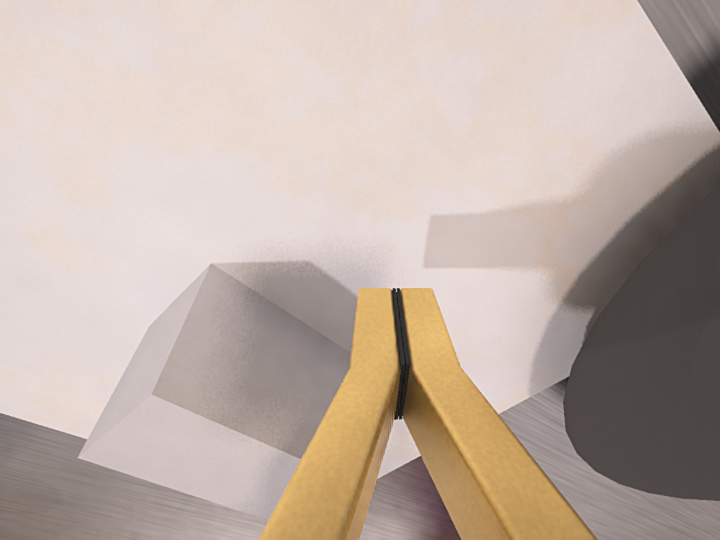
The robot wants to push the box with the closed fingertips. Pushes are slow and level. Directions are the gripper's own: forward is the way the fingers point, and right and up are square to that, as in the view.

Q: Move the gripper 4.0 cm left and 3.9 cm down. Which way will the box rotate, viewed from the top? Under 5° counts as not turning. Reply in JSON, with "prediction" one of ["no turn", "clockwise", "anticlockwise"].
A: {"prediction": "no turn"}
